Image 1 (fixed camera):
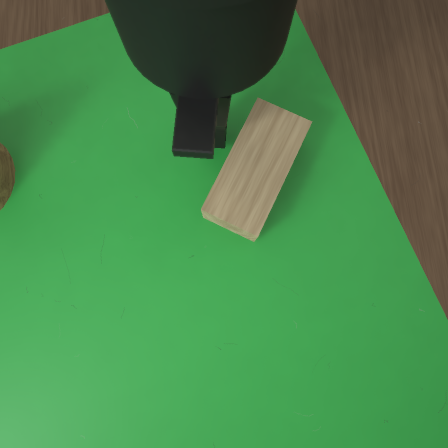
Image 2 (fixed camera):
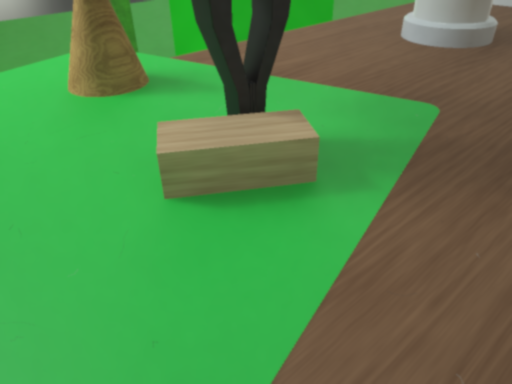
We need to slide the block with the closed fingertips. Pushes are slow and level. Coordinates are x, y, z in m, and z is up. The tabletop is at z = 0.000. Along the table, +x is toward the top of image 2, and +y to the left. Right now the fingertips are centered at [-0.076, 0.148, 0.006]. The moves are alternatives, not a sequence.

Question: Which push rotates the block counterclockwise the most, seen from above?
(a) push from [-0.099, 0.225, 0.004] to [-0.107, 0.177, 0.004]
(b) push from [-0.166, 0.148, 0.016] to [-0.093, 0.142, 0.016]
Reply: (b)

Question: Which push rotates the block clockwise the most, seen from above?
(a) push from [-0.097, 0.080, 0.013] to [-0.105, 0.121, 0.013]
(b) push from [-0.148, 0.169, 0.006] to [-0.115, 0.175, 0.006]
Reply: (b)

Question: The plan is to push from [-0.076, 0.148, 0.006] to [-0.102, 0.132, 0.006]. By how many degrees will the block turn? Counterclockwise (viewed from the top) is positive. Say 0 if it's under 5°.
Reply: -30

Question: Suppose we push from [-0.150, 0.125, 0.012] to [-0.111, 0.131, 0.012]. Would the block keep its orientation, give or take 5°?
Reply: No.

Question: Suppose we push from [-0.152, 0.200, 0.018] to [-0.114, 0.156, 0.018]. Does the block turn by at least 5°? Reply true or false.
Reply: true

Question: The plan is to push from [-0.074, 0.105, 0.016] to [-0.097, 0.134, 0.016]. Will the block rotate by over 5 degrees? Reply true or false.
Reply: false
